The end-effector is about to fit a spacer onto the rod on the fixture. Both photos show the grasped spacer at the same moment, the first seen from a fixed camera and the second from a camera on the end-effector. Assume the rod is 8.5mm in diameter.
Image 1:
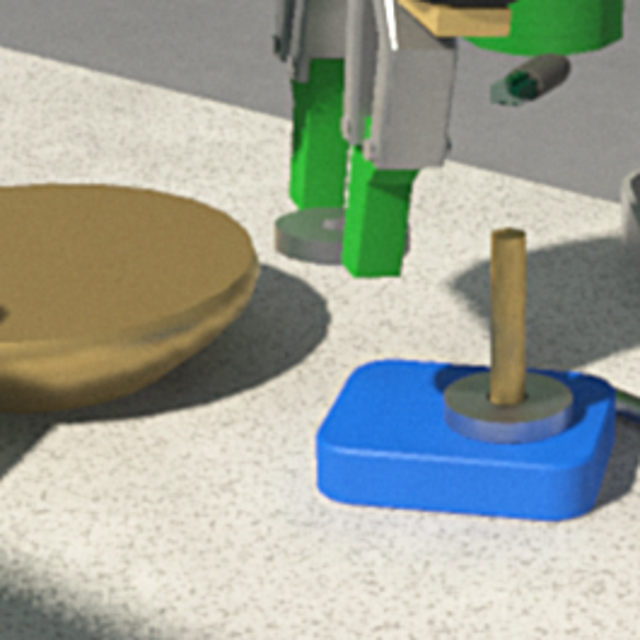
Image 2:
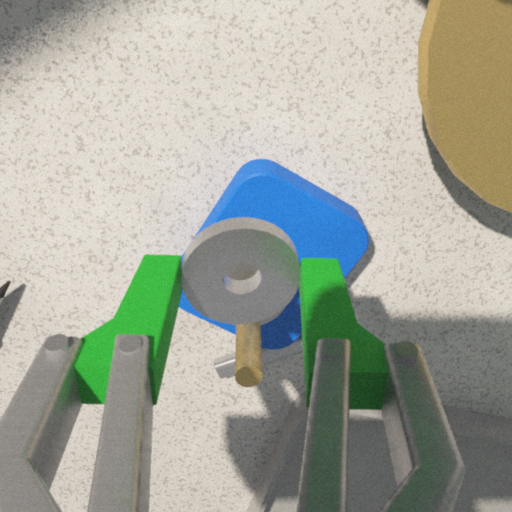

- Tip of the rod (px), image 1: x=508, y=233
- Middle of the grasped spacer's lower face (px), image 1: x=342, y=248
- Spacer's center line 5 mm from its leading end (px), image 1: x=342, y=227
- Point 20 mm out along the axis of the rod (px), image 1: x=508, y=152
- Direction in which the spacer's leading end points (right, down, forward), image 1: [-0.03, 0.93, 0.37]
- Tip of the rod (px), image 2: x=248, y=376
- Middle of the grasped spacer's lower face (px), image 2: x=240, y=265
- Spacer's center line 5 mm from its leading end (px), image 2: x=241, y=277
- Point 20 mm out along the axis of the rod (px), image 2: x=249, y=431
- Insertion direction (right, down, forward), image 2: [-0.05, -0.38, 0.92]
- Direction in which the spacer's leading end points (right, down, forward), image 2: [-0.11, -0.45, 0.89]
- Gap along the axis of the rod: 2.8 mm
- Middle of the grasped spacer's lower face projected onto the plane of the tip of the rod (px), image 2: x=240, y=259
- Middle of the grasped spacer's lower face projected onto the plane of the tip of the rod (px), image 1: x=342, y=260
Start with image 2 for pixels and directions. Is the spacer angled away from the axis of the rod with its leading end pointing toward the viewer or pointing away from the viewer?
Toward
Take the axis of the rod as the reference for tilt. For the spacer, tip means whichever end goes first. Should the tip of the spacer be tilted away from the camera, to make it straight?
Yes
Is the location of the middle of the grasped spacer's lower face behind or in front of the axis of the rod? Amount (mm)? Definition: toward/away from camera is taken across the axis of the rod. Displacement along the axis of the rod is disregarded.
In front, 42.0 mm
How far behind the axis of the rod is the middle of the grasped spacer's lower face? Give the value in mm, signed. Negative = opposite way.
-42.0
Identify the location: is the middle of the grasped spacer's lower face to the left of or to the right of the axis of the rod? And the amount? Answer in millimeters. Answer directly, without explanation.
Left, 2.3 mm
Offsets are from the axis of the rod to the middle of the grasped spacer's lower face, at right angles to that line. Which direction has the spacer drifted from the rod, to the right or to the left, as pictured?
It has drifted to the left.
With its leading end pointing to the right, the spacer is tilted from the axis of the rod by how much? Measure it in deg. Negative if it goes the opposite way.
-4
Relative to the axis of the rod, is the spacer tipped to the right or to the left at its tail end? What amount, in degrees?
Right, 4°
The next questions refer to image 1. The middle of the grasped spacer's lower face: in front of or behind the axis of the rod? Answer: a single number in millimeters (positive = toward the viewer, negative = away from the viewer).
16.1
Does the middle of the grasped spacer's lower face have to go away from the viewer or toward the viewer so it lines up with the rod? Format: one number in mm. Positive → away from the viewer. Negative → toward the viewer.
16.1
